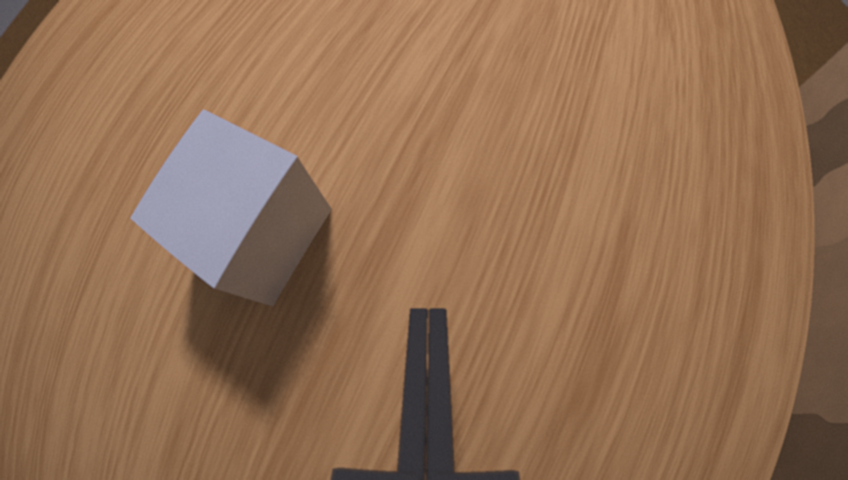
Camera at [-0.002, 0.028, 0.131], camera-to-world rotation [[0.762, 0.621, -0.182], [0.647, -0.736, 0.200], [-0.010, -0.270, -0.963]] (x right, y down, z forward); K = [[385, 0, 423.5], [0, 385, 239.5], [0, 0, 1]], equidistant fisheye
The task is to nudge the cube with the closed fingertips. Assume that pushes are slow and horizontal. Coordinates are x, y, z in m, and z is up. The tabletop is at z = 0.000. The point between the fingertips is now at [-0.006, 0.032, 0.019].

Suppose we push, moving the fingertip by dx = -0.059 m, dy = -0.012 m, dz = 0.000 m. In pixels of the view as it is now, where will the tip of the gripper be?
[264, 232]

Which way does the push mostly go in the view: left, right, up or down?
left

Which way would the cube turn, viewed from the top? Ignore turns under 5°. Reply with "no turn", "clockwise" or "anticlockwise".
no turn

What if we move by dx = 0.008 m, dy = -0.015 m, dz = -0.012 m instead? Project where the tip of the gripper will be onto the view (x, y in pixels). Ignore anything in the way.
[415, 380]
